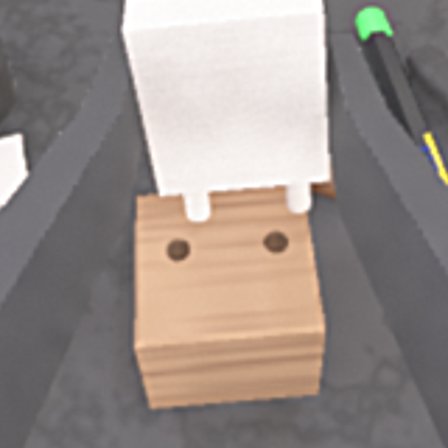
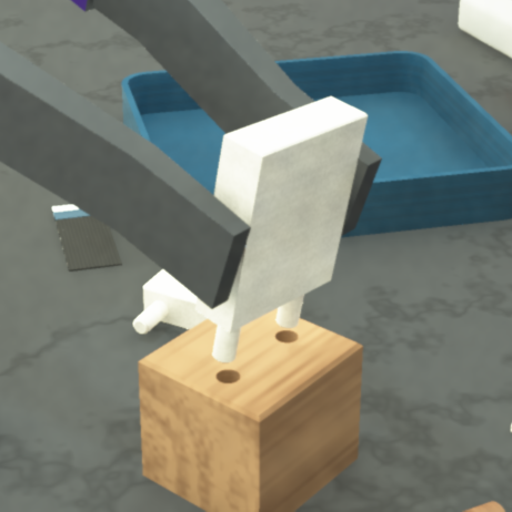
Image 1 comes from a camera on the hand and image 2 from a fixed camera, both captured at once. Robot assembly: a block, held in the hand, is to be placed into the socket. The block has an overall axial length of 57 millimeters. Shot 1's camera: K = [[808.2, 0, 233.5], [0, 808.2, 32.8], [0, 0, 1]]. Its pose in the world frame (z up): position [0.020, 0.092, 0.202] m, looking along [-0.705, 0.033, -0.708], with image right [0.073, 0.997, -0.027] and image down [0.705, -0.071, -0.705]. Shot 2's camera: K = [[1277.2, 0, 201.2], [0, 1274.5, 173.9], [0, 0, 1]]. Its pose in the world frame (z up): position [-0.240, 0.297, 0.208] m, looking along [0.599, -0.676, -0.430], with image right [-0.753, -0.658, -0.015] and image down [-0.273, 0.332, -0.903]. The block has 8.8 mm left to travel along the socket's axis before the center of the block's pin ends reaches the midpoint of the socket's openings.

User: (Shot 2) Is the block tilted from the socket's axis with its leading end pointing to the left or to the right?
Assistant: left
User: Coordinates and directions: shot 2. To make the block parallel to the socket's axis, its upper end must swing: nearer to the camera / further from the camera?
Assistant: further
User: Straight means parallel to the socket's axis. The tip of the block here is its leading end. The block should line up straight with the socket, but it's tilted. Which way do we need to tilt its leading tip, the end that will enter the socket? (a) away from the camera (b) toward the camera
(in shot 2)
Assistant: b
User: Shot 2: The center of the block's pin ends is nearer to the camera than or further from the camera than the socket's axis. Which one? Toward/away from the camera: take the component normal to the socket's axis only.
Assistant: nearer
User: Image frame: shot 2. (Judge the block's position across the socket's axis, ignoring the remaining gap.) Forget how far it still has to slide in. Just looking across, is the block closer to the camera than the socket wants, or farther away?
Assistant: closer
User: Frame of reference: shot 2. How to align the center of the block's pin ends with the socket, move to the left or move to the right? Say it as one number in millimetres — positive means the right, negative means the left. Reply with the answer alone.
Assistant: 0.5
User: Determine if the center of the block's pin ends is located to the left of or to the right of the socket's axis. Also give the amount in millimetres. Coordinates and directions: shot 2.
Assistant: left, 0.5 mm
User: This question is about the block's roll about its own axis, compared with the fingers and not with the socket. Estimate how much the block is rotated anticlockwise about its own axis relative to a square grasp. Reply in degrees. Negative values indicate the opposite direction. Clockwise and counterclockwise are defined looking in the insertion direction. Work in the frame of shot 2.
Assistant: 1.6
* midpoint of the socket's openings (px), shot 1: (227, 246)
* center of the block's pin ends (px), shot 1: (248, 209)
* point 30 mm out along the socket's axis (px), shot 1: (222, 169)
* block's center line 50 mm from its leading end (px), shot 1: (225, 33)
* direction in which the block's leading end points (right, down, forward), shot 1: [0.10, 0.80, 0.60]
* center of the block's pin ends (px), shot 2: (256, 340)
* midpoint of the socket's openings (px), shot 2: (258, 355)
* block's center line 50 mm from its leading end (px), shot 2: (292, 153)
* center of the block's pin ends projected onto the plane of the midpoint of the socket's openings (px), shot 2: (255, 371)
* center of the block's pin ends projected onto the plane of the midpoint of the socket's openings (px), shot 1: (249, 230)
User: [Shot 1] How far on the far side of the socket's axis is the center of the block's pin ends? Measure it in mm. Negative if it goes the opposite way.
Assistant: 3.9
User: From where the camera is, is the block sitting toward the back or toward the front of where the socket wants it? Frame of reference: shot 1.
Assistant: back
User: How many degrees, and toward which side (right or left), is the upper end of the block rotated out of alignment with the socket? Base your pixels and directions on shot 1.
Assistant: 3.8° to the left
